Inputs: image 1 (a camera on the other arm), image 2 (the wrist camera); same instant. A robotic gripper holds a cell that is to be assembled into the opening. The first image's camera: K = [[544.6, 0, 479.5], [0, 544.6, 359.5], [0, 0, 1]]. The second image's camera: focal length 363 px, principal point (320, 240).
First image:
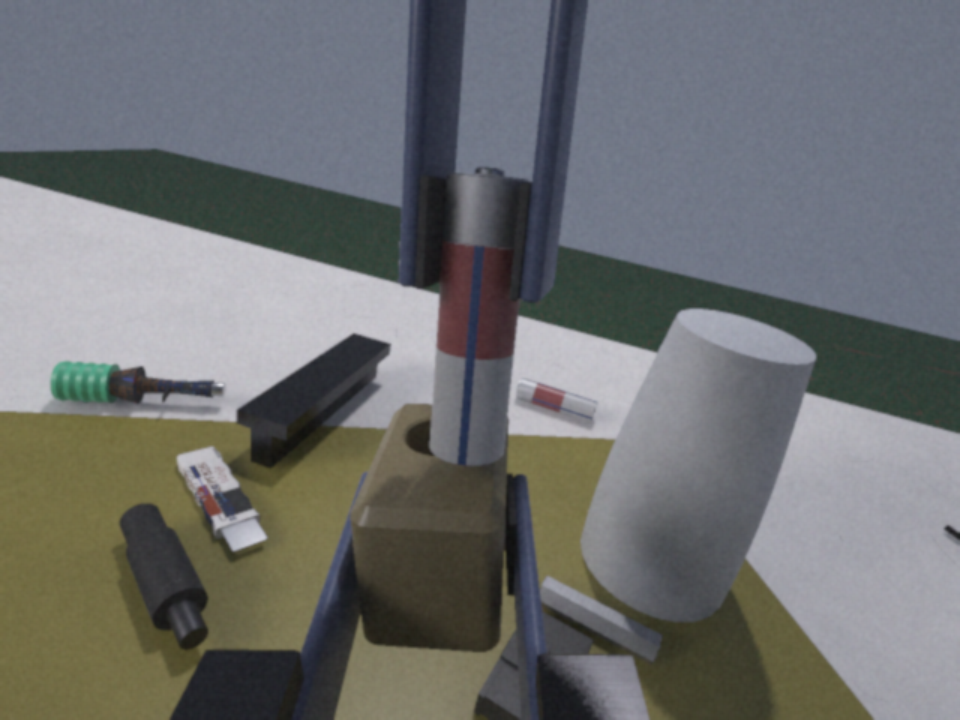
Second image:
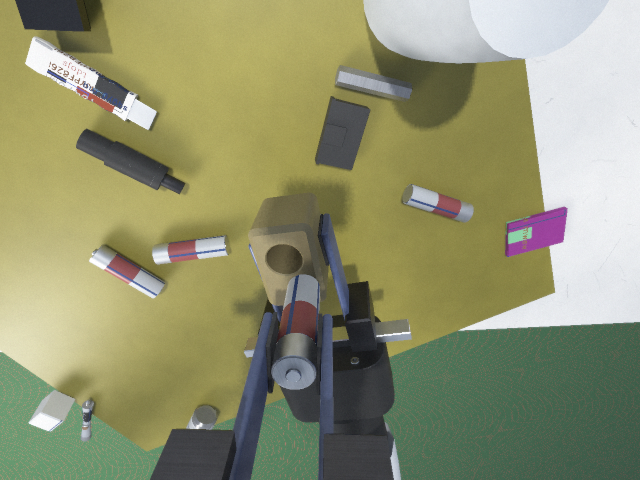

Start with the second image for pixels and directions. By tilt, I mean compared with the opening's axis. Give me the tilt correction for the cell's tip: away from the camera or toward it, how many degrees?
Toward the camera, 8°
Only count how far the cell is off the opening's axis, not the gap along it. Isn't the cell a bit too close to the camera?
No
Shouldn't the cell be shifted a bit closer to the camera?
Yes
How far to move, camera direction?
9.3 mm toward the camera.
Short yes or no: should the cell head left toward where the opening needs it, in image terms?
Yes
